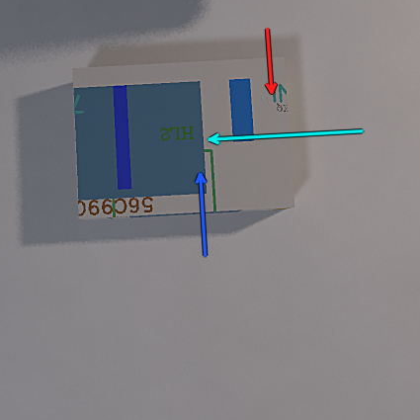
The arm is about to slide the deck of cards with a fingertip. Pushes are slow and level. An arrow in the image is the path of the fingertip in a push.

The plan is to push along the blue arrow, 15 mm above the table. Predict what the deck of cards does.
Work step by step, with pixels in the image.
The push goes from [205, 255] to [200, 174].
In the image, it goes mostly up.
The center of mass is at [181, 140].
The push's line passes right of the center of mass.
Pushing up, right of the center of mass, turns it counterclockwise.
Answer: It slides, and turns counterclockwise by about 5° (seen from above).
